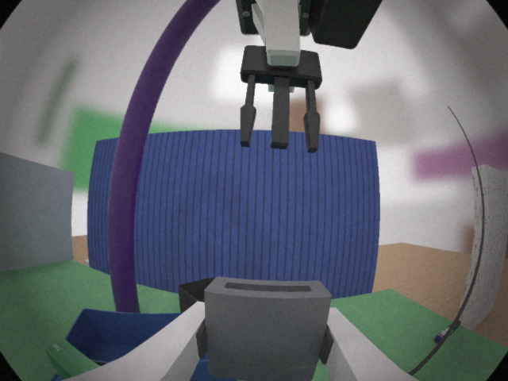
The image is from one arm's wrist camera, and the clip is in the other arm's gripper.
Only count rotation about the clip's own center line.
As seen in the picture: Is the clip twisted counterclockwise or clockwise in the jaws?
clockwise
